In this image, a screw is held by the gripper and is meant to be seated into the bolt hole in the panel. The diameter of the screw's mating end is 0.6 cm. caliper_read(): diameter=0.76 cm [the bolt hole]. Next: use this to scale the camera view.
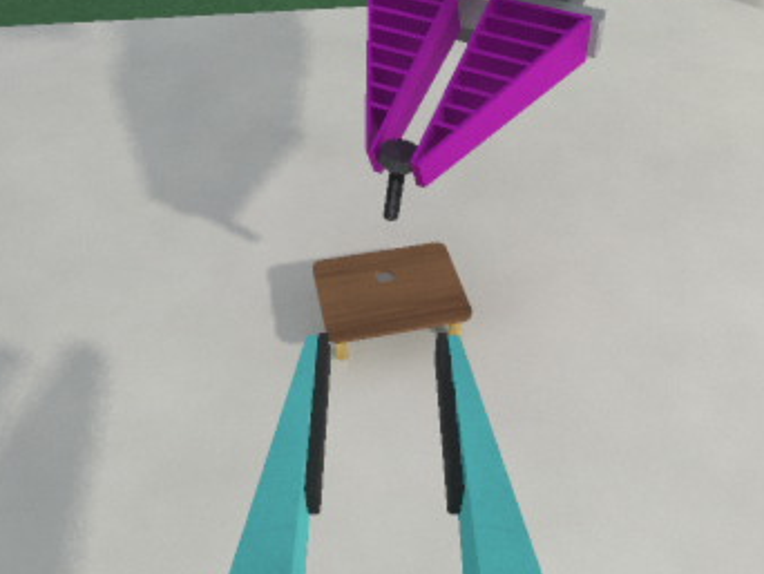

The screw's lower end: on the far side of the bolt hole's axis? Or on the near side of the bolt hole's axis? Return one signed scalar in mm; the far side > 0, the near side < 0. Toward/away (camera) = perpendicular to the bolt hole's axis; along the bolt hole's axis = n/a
1

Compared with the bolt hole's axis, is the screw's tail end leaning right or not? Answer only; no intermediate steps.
yes

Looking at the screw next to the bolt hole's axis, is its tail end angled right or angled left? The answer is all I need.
right
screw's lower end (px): (390, 216)
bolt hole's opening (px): (384, 275)
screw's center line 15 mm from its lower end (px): (395, 184)
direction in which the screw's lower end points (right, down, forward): [-0.11, 0.67, 0.74]
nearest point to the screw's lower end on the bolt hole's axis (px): (384, 217)
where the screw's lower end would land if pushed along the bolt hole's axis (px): (389, 274)
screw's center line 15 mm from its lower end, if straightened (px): (390, 184)
